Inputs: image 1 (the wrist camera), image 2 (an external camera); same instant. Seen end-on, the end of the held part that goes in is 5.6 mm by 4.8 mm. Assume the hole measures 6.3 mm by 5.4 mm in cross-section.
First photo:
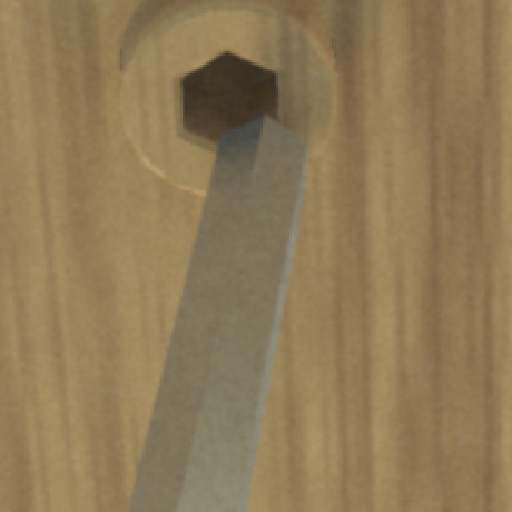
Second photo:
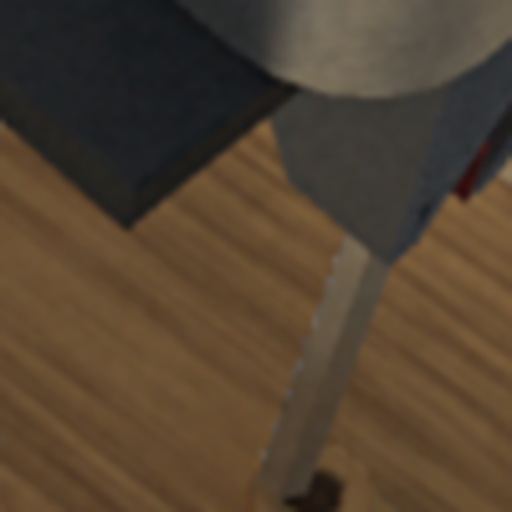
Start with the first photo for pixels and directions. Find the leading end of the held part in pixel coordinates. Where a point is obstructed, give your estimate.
[264, 156]
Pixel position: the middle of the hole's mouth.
[230, 104]
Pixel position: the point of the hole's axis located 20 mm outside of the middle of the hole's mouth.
[241, 284]
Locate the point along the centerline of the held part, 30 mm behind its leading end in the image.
[197, 465]
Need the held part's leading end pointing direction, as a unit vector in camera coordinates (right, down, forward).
[0.12, -0.51, 0.85]
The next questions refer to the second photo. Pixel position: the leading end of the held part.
[283, 478]
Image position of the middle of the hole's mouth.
[313, 491]
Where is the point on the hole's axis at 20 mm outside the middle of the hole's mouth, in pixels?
[347, 378]
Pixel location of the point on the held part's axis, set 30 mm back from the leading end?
[358, 276]
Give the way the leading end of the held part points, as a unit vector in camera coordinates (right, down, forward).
[-0.14, 0.70, 0.70]
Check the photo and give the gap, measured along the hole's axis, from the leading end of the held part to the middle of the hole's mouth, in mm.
1.5 mm
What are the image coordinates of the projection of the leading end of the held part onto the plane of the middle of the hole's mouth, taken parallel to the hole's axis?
[281, 486]
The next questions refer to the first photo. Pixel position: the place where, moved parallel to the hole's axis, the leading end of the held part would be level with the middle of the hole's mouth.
[263, 144]
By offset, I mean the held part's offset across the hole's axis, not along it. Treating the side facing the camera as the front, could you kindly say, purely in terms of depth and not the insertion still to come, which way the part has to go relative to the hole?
Toward the front
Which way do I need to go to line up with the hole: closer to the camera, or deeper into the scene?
Closer to the camera.
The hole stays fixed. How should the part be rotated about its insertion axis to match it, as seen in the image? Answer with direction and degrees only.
counterclockwise 4 degrees
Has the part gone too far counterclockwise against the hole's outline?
No
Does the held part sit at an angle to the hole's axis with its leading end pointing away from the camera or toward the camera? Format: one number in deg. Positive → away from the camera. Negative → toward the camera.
-1
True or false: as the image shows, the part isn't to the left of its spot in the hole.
True
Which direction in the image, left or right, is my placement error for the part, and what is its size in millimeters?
Right, 1.7 mm
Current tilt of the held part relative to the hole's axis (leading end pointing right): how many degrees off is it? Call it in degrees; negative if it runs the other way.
8
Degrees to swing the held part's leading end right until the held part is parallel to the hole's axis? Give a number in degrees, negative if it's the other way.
-8
